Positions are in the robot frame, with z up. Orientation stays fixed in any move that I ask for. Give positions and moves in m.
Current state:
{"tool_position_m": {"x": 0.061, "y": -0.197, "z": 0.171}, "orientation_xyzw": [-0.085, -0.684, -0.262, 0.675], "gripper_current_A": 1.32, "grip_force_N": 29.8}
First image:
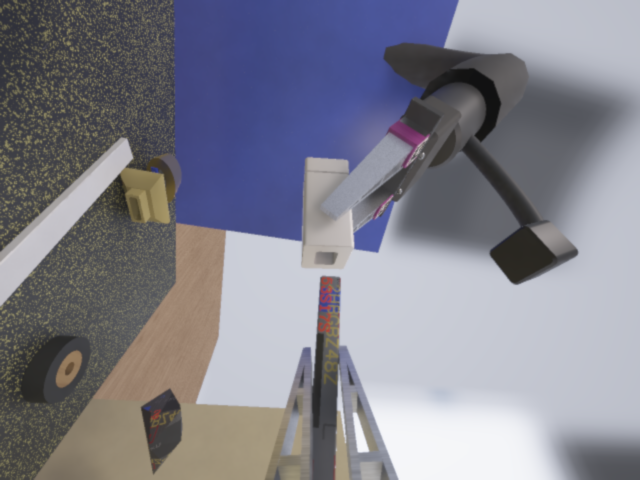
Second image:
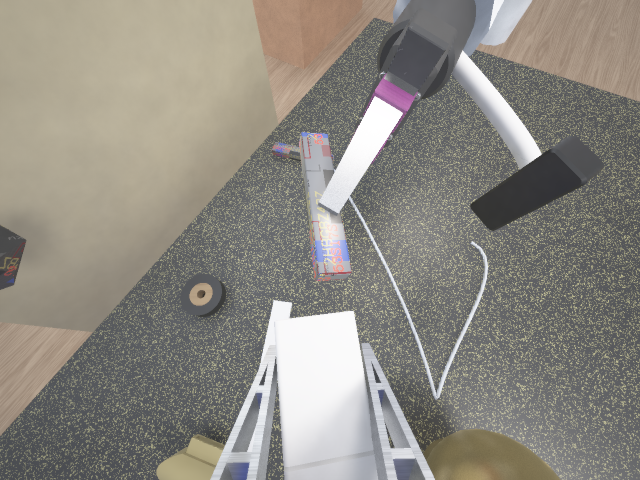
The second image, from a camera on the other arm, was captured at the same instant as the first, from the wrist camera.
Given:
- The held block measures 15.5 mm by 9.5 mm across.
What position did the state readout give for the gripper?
{"x": 0.061, "y": -0.197, "z": 0.171}
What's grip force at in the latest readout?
29.8 N
